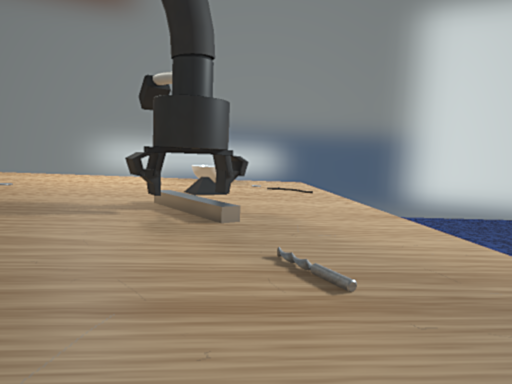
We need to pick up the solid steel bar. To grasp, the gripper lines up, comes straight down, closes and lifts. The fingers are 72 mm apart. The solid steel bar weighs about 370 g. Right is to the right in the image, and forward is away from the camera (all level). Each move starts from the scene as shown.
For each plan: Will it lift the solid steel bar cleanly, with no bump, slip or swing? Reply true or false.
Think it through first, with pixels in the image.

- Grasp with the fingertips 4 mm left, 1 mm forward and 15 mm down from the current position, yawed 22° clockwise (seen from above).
Open fingertips: (151, 206) and (219, 207)
Their height above the table: 4 mm
Way in: clear.
The fingers overlap it by 11 mm from their tips.
Width at the pads: 32 mm
Once gripped, the pads press on it head-on.
Weight: about 370 g
Center of mass: (191, 204), 1 mm horizontally from the middle of where it's gripped
The pads can hold that.
Answer: true

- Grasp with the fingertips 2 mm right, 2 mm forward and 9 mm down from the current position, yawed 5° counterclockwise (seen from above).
Open fingertips: (161, 203) and (220, 200)
Their height above the table: 10 mm
Way in: clear.
The fingers overlap it by 5 mm from their tips.
Width at the pads: 20 mm
Once gripped, the pads press on it head-on.
Weight: about 370 g
Center of mass: (191, 204), 1 mm horizontally from the middle of where it's gripped
The pads can hold that.
Answer: true

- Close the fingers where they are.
Open fingertips: (157, 194) and (219, 193)
Their height above the table: 19 mm
Way in: clear.
Between the pads: nothing. They close 4 mm short of it.
Answer: false

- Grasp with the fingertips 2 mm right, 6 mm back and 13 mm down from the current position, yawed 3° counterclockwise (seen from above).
Open fingertips: (157, 209) and (219, 205)
Their height above the table: 5 mm
Way in: clear.
The fingers overlap it by 10 mm from their tips.
Width at the pads: 20 mm
Once gripped, the pads press on it head-on.
Weight: about 370 g
Center of mass: (191, 204), 8 mm horizontally from the middle of where it's gripped
The pads can hold that.
Answer: true

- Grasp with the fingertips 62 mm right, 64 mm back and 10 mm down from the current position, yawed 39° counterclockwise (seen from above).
Open fingertips: (231, 220) and (258, 209)
Their height above the table: 9 mm
Way in: clear.
The fingers overlap it by 6 mm from their tips.
They only catch its edge, so the first finger pushes it aside.
Answer: false
